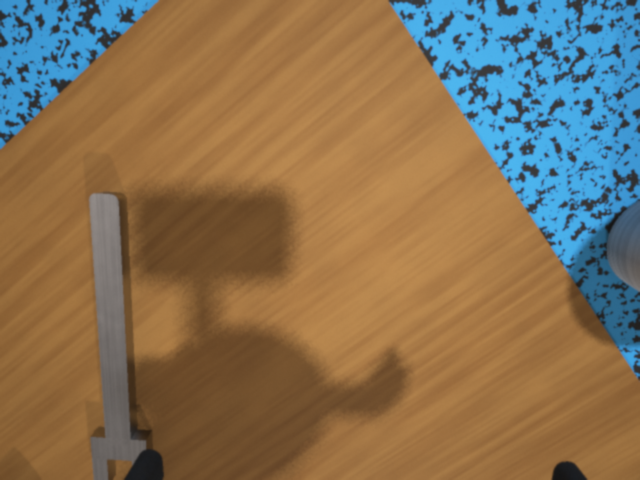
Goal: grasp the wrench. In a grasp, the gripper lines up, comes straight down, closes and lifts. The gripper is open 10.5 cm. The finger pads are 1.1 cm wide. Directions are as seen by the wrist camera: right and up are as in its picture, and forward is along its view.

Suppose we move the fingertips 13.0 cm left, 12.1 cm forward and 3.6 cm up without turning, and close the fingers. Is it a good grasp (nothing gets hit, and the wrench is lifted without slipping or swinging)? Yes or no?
Yes

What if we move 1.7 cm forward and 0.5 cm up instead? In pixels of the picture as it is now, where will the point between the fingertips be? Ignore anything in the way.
(351, 423)

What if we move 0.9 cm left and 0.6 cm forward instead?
(324, 458)
